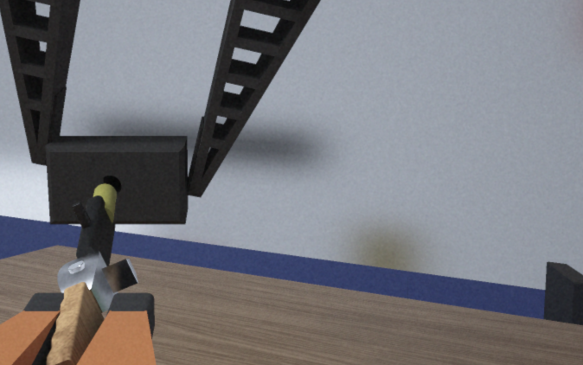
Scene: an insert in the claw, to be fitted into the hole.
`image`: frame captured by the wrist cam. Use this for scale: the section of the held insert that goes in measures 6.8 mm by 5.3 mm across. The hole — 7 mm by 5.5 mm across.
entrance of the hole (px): (110, 186)
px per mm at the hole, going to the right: 3.2
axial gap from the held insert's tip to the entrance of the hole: 8.0 mm
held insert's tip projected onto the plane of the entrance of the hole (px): (110, 186)
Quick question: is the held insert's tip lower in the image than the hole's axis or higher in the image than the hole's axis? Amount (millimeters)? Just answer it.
0.0 mm
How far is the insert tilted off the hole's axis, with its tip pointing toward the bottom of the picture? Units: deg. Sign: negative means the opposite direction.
-3
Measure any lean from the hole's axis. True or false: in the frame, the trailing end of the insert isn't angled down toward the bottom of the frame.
False
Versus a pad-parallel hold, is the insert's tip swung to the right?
no
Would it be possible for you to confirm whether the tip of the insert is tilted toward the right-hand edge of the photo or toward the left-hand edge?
It is tilted toward the left-hand edge.
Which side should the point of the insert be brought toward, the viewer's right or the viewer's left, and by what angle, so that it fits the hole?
The viewer's right, 8°
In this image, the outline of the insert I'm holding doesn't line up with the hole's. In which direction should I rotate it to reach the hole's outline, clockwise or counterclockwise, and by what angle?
Clockwise, 21°.
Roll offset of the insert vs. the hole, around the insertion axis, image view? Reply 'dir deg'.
ccw 21
